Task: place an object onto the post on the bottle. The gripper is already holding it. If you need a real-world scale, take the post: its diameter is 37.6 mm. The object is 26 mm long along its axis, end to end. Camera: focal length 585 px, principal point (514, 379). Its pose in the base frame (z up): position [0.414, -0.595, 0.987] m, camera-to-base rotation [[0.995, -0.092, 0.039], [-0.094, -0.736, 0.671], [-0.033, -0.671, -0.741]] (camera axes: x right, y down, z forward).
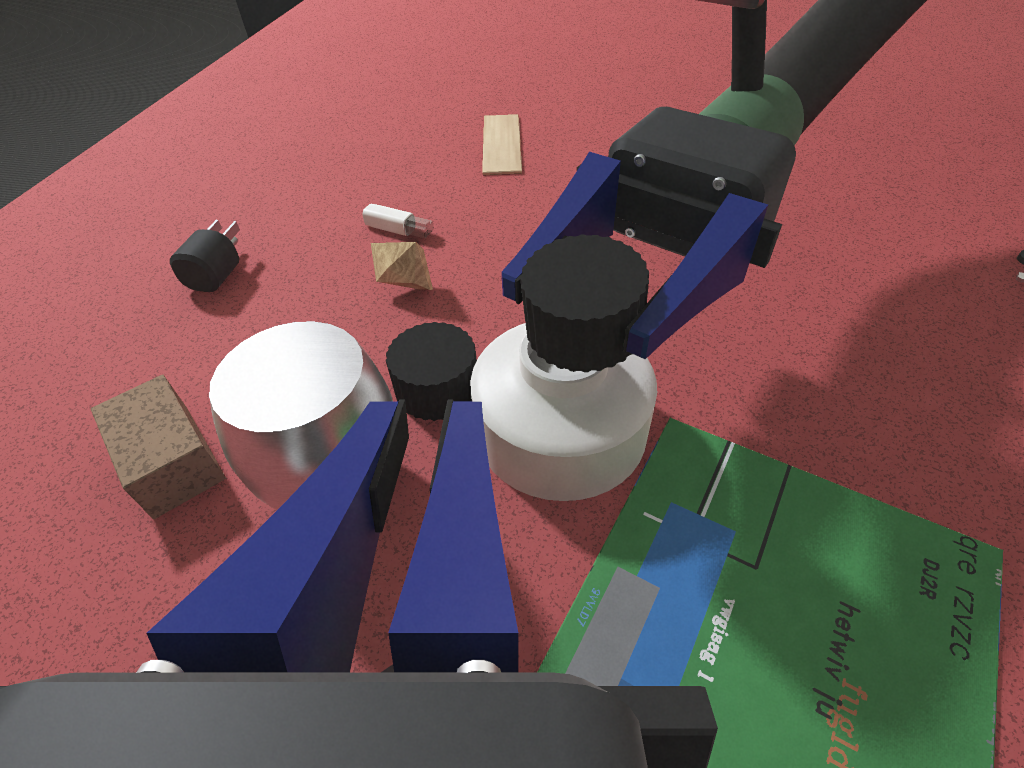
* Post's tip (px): (564, 348)
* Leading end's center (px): (584, 327)
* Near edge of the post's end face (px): (561, 380)
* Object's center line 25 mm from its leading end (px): (583, 276)
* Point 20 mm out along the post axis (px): (565, 312)
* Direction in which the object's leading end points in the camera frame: [0.10, 0.63, 0.77]
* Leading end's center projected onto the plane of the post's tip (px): (581, 368)
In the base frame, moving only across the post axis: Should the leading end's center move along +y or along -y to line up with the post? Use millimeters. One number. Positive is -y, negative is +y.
-12
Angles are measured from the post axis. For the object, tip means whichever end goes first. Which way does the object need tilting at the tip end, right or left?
Left
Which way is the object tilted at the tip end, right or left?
Right
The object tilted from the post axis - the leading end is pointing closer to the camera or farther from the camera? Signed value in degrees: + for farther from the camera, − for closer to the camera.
4
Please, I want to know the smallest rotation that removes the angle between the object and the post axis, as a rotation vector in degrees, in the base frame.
[-3, 4, 0]
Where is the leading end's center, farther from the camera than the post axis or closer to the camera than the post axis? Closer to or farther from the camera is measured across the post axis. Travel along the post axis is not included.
Closer
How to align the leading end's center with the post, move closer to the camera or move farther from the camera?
Farther
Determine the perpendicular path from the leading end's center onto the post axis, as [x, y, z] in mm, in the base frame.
[-5.0, 12.2, 0.0]
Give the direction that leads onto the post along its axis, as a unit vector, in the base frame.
[0.00, 0.00, -1.00]
